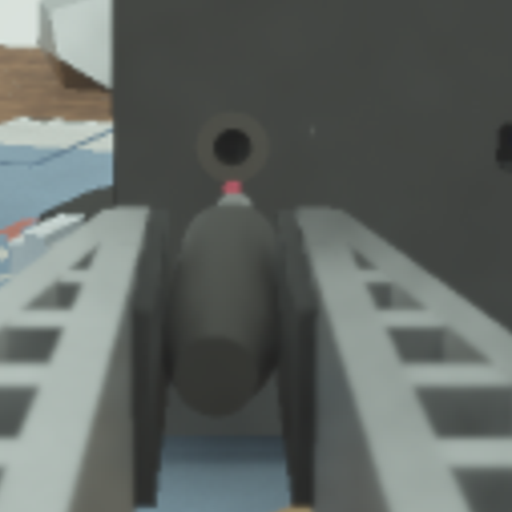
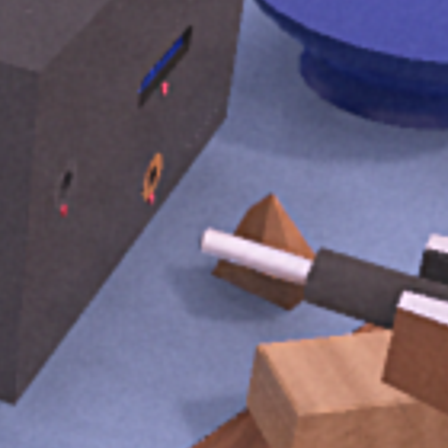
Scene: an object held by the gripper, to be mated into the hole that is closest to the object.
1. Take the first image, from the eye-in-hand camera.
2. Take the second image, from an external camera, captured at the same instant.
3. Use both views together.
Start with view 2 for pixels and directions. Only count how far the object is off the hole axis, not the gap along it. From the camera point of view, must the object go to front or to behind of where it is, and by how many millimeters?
To front, 1.2 mm
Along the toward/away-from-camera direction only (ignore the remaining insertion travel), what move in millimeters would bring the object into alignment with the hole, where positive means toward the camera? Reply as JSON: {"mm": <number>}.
{"mm": 1.2}
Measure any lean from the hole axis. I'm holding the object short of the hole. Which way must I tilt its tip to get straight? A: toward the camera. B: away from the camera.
A
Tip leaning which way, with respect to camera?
Away from the camera.
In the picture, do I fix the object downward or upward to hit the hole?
Fix it upward in the picture.
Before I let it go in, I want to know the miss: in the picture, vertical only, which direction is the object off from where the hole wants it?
Down
